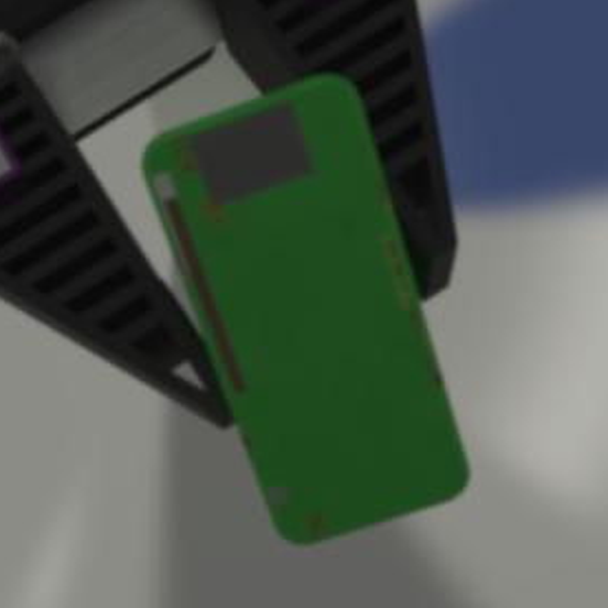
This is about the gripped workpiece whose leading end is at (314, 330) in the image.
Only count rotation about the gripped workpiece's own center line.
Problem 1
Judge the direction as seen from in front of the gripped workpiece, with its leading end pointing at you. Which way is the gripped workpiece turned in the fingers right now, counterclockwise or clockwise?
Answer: Clockwise
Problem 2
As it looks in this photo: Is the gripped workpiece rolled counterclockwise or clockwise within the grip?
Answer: Clockwise
